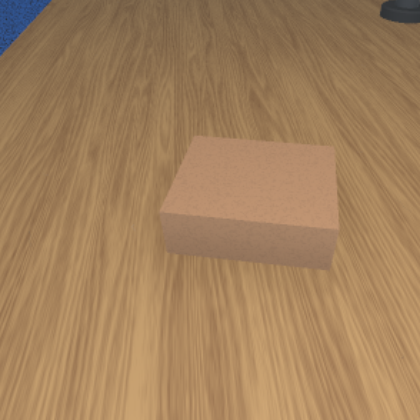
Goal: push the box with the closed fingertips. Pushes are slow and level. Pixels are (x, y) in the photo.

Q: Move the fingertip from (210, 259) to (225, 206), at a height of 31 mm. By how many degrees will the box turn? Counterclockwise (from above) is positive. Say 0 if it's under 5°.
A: -11
